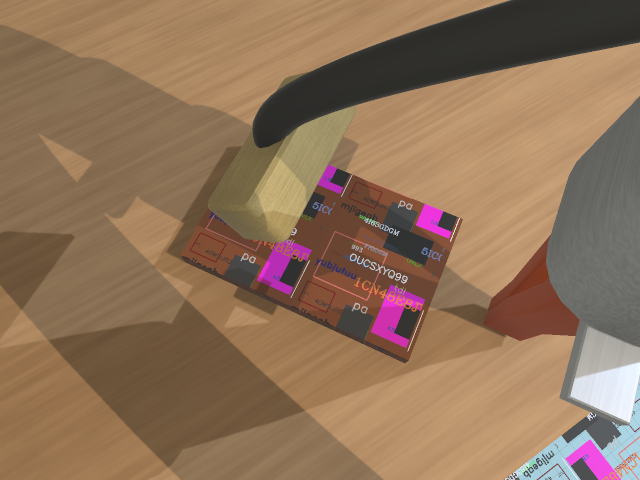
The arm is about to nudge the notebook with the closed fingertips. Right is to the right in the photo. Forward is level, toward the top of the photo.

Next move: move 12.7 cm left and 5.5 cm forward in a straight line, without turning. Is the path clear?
No
